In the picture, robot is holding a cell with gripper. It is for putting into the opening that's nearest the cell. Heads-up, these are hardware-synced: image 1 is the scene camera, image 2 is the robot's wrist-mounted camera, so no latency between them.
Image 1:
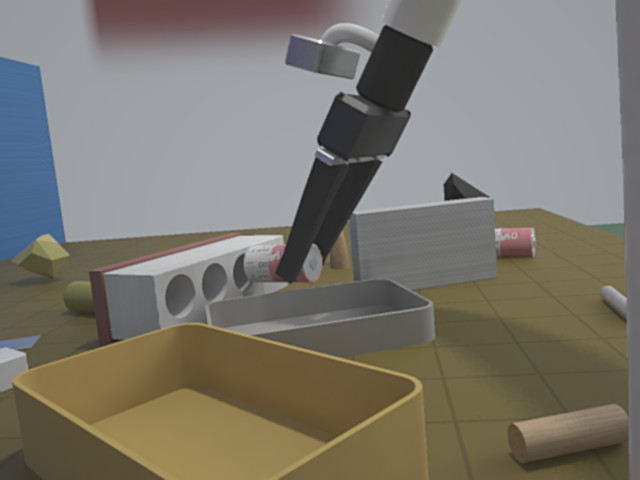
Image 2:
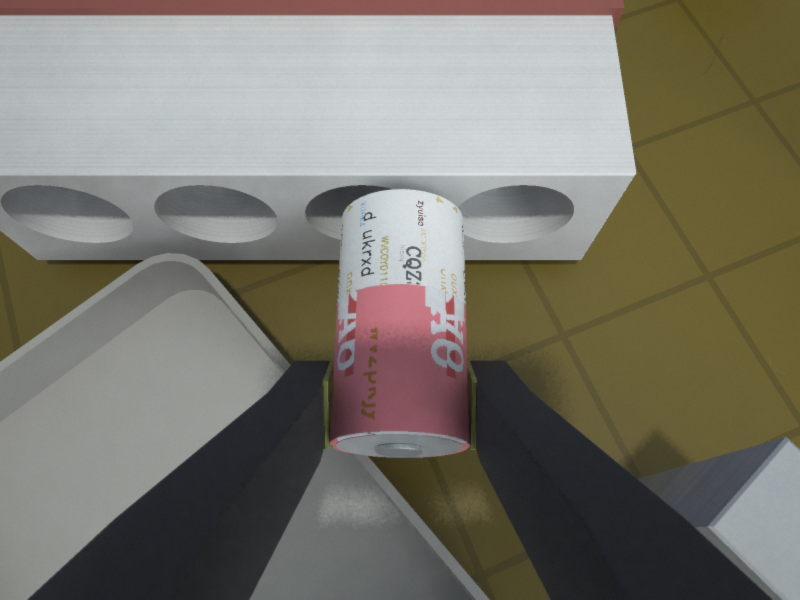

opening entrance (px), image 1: (244, 272)
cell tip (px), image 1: (254, 264)
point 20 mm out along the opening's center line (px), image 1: (263, 272)
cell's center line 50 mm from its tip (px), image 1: (301, 263)
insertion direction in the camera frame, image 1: [-0.88, 0.01, 0.47]
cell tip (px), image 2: (402, 221)
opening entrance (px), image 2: (365, 216)
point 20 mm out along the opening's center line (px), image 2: (363, 281)
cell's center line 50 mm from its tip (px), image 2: (400, 401)
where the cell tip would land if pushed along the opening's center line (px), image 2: (402, 207)
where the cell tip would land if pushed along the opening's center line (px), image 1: (250, 263)
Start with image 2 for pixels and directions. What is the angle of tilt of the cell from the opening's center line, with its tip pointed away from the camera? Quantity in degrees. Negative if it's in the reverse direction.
+2
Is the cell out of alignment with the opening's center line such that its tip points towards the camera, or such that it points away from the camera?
away
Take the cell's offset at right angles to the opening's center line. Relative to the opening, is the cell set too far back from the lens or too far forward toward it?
Too far forward toward the lens, 5.6 mm.
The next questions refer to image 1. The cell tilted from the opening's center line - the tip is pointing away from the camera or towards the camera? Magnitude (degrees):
away, 1°
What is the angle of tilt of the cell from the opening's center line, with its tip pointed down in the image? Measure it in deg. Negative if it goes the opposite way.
+2
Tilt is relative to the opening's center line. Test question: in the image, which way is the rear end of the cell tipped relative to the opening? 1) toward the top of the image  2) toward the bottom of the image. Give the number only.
1
